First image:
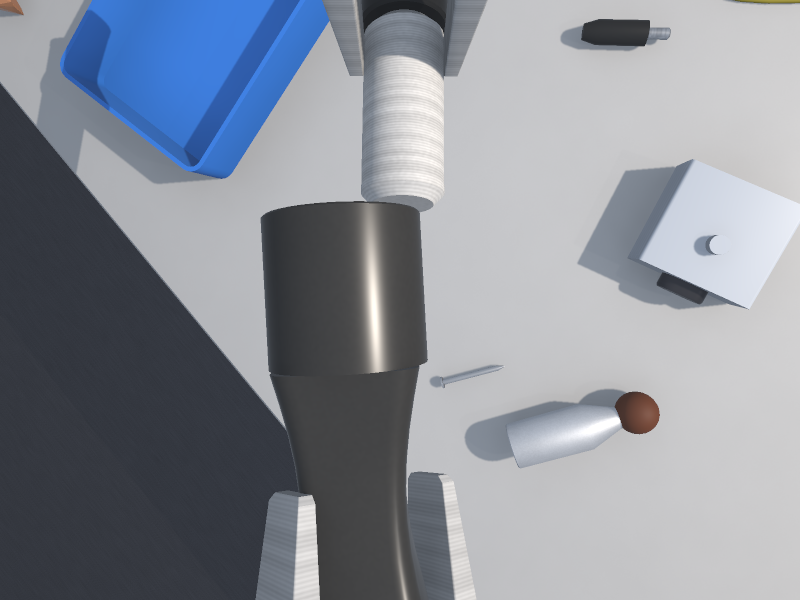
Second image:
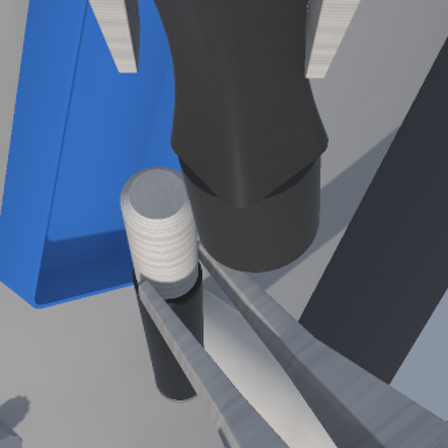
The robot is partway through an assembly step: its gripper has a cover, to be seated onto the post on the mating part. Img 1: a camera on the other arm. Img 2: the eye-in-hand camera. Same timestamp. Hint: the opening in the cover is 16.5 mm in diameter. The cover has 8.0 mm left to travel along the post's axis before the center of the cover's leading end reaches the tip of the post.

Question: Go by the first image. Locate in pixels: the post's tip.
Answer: (402, 204)

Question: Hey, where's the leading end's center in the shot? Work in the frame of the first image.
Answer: (341, 215)

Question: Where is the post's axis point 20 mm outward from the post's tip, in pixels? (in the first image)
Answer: (401, 311)

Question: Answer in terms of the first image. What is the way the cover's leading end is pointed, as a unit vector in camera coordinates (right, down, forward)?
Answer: [-0.05, -1.00, 0.00]

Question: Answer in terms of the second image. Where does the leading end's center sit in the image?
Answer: (257, 219)

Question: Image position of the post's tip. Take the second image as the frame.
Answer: (157, 194)

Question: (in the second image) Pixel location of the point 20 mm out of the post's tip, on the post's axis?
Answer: (149, 130)

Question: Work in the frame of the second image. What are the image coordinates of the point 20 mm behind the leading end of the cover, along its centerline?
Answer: (249, 148)

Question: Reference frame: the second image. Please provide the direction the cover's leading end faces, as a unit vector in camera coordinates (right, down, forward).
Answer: [0.10, 0.34, 0.93]

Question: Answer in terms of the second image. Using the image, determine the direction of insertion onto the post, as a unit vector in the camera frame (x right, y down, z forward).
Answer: [-0.03, 0.28, 0.96]

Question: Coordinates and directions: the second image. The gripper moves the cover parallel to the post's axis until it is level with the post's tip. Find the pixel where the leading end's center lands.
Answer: (255, 240)

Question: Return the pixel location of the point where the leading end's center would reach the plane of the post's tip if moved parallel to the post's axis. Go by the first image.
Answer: (342, 163)

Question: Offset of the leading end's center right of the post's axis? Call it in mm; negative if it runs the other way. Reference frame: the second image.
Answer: 19

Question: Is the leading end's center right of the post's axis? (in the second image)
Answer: Yes

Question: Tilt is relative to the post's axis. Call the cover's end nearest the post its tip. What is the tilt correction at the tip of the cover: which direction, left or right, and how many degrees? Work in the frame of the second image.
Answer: Left, 7°

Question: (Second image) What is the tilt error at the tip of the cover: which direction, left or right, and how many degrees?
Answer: Right, 7°

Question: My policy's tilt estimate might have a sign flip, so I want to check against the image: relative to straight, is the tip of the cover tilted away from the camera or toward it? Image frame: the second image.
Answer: The tip is tilted toward the camera.

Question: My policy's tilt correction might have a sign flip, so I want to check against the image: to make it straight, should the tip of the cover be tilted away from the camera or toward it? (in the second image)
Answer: The tip should be tilted away from the camera.

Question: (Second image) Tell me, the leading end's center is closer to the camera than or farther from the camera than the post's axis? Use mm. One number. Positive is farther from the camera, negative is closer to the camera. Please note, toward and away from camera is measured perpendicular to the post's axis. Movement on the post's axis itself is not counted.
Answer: -11

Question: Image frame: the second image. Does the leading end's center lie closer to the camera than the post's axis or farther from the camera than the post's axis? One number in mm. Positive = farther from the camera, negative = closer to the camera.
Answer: -11

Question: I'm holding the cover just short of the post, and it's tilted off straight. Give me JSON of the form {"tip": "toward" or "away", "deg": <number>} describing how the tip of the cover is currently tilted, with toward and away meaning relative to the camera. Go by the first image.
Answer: {"tip": "toward", "deg": 7}
